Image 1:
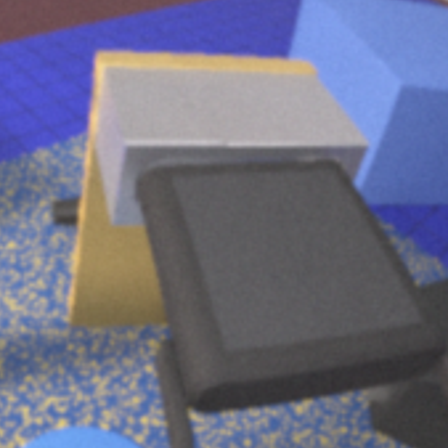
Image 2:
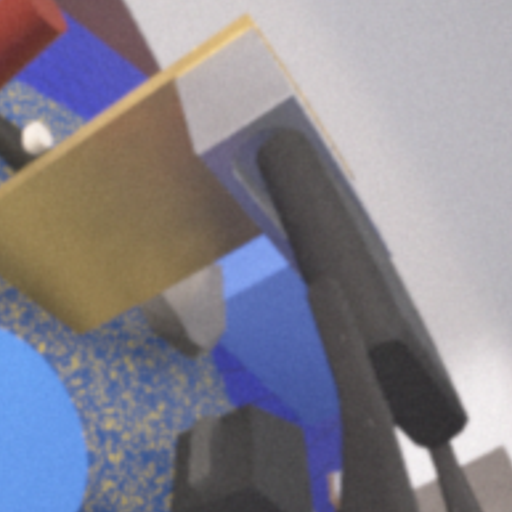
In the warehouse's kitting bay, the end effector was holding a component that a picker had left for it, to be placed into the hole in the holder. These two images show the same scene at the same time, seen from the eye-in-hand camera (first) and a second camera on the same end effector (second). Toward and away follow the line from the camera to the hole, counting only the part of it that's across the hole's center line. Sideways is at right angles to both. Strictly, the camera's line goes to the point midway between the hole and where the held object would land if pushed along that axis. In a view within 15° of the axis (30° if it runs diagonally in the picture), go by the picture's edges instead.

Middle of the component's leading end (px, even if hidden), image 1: x=244, y=180
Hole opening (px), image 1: x=246, y=186
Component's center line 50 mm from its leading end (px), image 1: x=325, y=368
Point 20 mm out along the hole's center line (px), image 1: x=274, y=247
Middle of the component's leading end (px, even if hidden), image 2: x=324, y=204
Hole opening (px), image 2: x=309, y=212
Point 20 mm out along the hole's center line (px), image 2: x=336, y=274
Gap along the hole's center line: 0.32 cm
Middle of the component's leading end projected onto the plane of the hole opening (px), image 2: x=320, y=195
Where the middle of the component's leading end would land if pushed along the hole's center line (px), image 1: x=239, y=171
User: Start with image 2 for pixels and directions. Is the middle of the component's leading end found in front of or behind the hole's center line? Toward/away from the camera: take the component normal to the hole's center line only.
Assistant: In front
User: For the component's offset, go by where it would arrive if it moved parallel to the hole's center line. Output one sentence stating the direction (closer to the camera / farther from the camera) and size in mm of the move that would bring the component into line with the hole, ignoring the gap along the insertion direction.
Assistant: Move it 3.3 mm farther from the camera.
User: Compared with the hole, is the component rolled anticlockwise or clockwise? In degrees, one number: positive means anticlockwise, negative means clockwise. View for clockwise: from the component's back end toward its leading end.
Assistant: 3
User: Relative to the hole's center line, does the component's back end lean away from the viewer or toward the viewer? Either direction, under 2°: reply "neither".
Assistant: neither
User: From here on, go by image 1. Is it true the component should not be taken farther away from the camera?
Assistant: No
